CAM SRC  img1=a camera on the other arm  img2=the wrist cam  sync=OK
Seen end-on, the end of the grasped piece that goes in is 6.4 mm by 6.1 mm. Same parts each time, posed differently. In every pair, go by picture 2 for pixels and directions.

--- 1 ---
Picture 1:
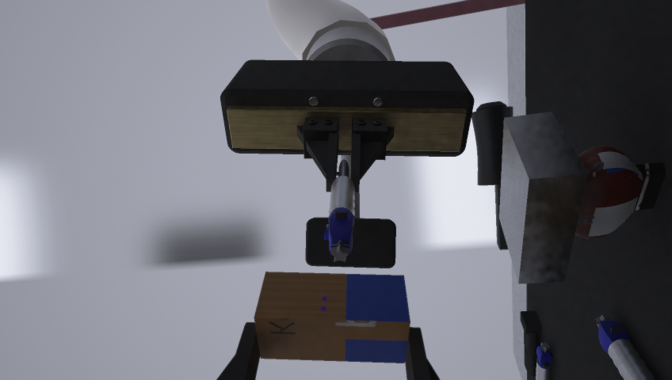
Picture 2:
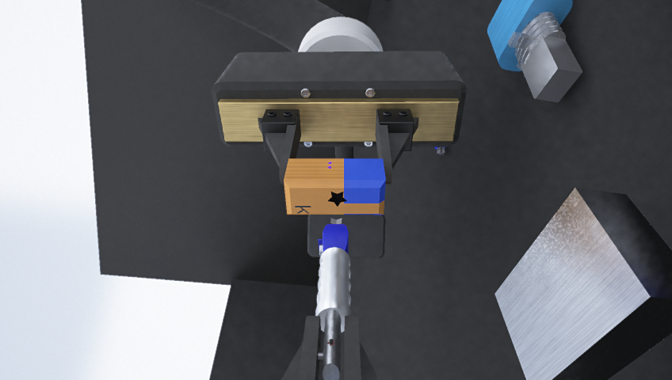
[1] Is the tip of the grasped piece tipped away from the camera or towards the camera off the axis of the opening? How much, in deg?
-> 0°
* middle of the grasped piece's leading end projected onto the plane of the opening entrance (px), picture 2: (337, 198)

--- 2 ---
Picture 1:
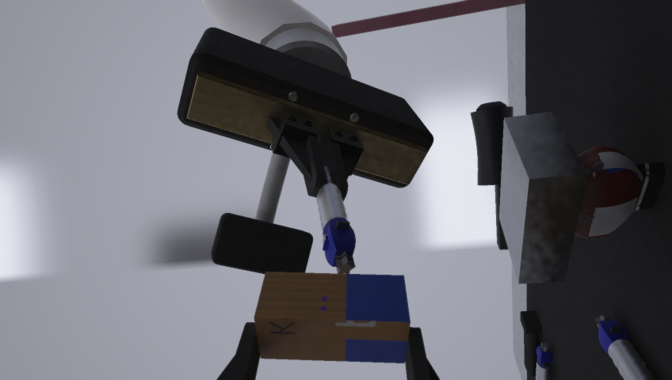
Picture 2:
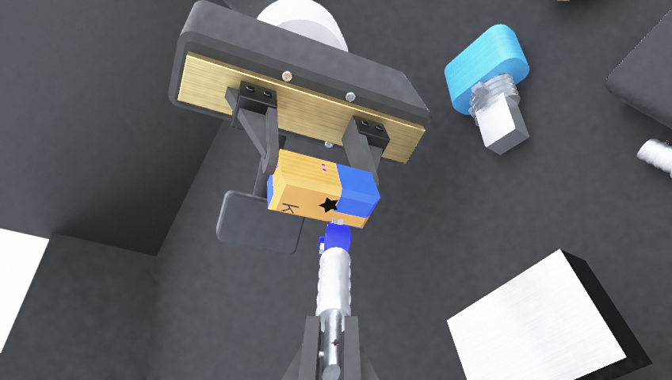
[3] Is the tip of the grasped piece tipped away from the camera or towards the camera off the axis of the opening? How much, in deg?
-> 5° away
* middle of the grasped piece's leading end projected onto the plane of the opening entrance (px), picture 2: (333, 208)
